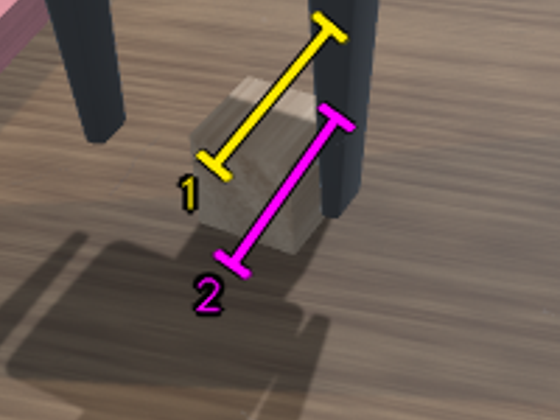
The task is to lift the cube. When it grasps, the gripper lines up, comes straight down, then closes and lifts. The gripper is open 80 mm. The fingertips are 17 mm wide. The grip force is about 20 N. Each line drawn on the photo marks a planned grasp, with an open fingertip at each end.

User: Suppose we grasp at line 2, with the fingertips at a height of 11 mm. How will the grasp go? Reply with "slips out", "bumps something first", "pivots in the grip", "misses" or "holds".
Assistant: holds
